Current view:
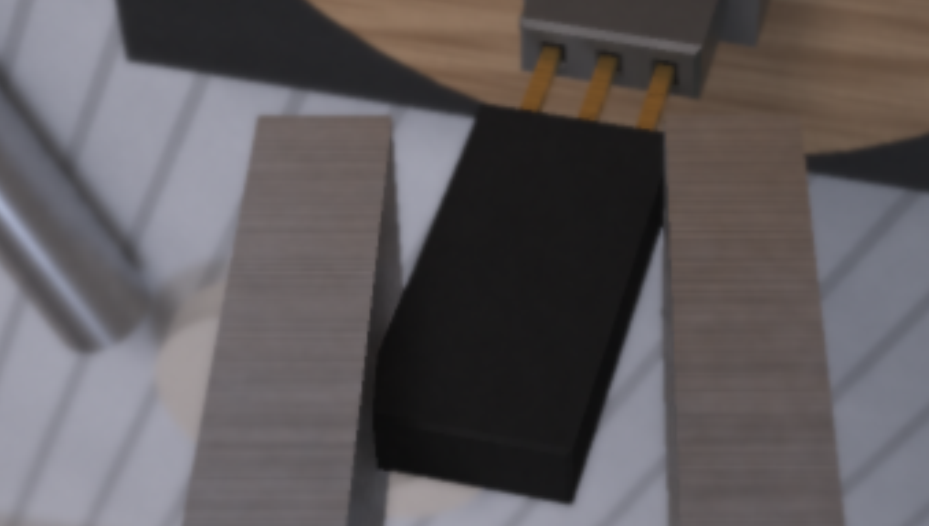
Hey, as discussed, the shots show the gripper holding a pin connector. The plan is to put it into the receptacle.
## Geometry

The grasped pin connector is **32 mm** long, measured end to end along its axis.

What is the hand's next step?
It's lined up and straight, so guide it straight in.
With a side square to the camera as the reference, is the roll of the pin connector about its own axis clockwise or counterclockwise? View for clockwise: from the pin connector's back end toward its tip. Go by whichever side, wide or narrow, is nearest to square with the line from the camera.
counterclockwise
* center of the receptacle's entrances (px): [608, 63]
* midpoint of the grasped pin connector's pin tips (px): [608, 63]
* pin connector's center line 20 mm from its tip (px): [524, 294]
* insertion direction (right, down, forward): [0.24, -0.71, 0.67]
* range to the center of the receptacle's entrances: 14.7 cm
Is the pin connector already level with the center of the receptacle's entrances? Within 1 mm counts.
yes
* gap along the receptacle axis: 0.2 mm
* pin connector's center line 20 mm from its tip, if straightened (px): [523, 294]
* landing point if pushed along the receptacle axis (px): [609, 61]
